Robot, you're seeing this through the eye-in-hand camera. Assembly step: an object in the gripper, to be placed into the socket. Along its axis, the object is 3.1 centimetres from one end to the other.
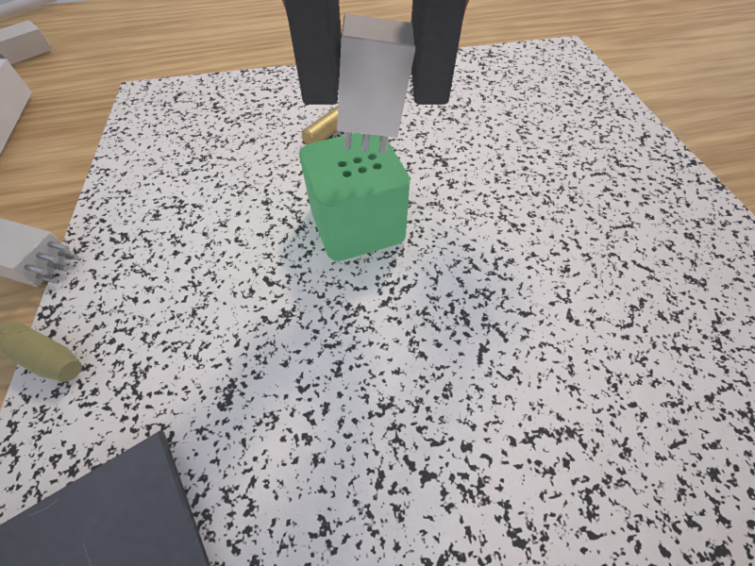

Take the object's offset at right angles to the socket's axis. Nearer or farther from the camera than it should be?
nearer
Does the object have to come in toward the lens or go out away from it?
out
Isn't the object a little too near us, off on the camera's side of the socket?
Yes
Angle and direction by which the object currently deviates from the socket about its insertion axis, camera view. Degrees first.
20° clockwise
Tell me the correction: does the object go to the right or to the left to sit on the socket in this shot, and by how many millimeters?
To the left, 2.0 millimeters
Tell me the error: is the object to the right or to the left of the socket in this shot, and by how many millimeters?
To the right, 2.0 millimeters
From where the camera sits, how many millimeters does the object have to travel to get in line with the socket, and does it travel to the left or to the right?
2.0 mm, to the left
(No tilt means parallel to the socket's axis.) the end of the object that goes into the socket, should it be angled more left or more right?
right
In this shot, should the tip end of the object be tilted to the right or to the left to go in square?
It should be tilted to the right.
